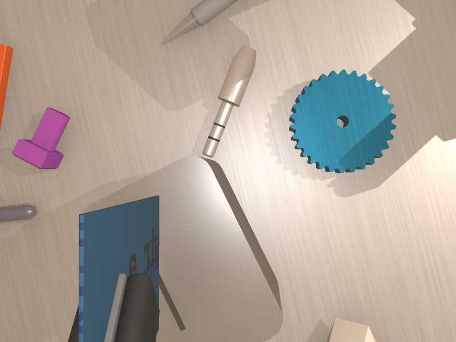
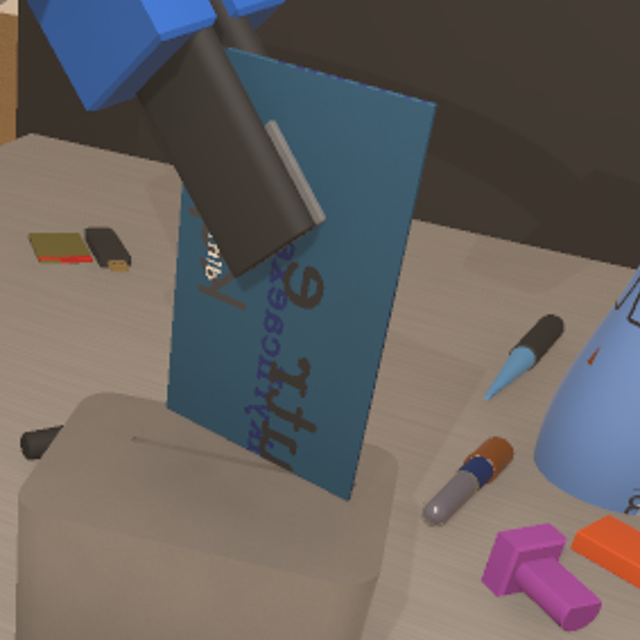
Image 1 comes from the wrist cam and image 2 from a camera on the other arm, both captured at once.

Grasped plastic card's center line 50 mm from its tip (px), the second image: (280, 253)
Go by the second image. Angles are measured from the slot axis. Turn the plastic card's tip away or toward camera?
toward
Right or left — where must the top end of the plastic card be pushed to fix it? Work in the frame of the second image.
It must be pushed to the right.
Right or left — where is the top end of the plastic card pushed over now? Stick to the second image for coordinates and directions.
It is pushed over to the left.
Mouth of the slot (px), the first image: (154, 269)
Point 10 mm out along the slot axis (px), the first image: (147, 276)
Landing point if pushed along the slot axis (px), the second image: (249, 474)
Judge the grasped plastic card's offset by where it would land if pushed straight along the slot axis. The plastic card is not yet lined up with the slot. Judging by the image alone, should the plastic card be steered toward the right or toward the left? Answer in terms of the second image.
Toward the left
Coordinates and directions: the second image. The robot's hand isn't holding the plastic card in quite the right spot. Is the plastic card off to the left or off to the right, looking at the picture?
It's off to the right.
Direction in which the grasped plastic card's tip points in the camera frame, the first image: [0.00, 0.02, 1.00]
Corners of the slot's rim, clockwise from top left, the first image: (123, 211), (128, 209), (186, 328), (180, 331)
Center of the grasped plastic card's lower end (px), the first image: (158, 262)
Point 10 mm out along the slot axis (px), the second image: (247, 425)
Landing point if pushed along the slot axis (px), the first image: (161, 258)
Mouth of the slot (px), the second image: (241, 461)
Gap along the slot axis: 6.1 mm
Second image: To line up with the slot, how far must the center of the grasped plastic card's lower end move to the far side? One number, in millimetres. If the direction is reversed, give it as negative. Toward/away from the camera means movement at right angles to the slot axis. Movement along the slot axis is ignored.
5.3
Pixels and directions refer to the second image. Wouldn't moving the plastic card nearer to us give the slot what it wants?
No
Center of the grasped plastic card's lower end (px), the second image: (253, 452)
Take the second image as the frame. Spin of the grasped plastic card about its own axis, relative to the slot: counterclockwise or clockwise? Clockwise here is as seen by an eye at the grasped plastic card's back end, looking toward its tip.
Clockwise
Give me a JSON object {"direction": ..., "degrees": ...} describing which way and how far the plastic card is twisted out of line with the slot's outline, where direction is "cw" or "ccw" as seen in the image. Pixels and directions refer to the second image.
{"direction": "cw", "degrees": 26}
